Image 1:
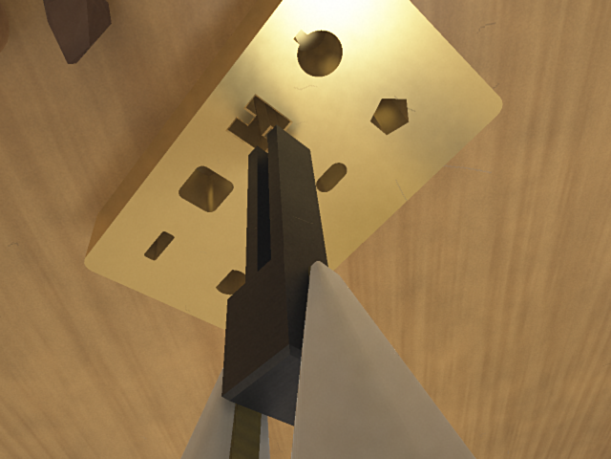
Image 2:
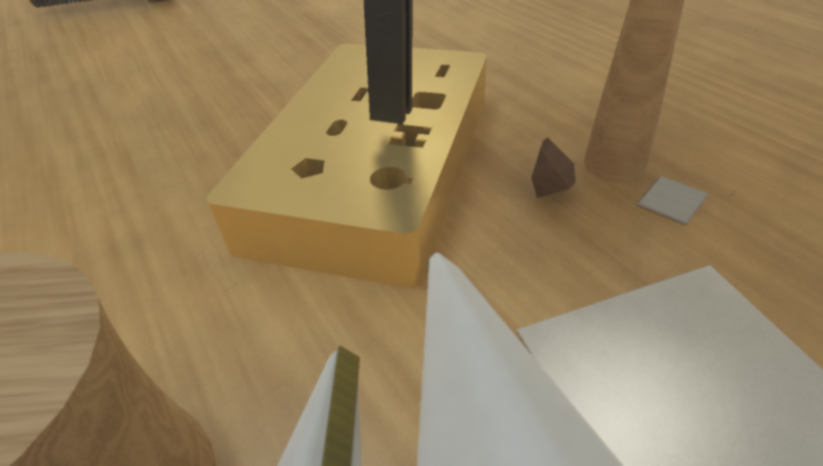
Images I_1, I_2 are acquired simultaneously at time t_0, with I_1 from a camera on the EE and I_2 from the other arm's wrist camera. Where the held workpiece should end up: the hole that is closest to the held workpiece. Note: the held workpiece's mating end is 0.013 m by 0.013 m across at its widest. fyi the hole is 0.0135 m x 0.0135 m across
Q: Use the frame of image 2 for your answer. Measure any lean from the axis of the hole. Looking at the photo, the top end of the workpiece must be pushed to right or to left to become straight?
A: left

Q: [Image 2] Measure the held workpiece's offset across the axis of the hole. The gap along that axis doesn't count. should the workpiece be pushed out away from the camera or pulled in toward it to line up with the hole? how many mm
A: pulled in toward the camera, 3 mm

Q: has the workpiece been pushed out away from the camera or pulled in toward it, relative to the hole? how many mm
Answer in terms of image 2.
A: pushed out away from the camera, 3 mm

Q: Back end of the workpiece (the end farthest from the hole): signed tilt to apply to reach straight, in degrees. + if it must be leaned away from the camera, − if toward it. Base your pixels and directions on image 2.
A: -5°

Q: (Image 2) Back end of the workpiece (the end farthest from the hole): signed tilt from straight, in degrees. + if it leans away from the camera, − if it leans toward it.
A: 5°

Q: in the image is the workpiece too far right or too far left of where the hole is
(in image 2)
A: too far left

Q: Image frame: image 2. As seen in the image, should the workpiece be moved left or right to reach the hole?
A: Right
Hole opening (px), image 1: (259, 126)
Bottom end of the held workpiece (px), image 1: (279, 152)
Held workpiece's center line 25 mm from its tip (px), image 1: (282, 203)
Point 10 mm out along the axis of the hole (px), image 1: (262, 141)
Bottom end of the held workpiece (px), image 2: (391, 115)
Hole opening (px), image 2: (409, 135)
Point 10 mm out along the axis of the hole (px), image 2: (408, 112)
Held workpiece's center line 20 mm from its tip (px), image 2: (390, 63)
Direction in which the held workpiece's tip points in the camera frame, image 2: [0.00, 0.79, 0.62]
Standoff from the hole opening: 8 mm
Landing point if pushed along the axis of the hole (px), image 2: (392, 132)
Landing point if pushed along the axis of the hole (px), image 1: (276, 140)
